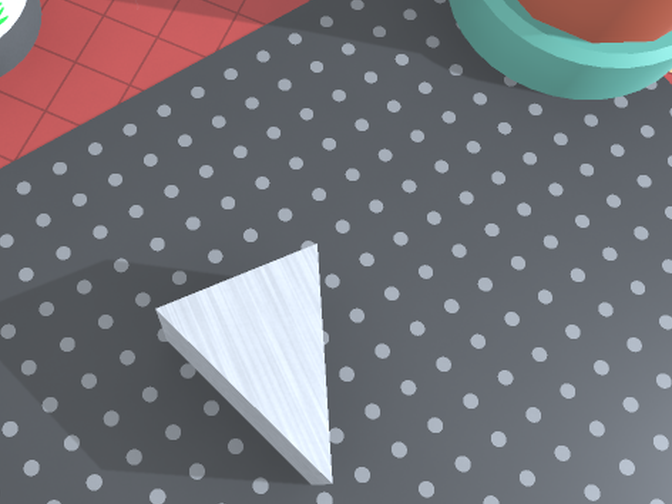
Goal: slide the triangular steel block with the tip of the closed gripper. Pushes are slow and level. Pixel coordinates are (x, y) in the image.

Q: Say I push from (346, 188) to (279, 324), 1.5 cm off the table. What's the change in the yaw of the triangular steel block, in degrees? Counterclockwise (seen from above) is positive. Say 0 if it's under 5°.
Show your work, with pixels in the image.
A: In the image, it goes mostly down.
The center of mass is at (263, 355).
The push's line passes through the center of mass.
Pushing down, through the center of mass, slides it with almost no turn.
Answer: 0
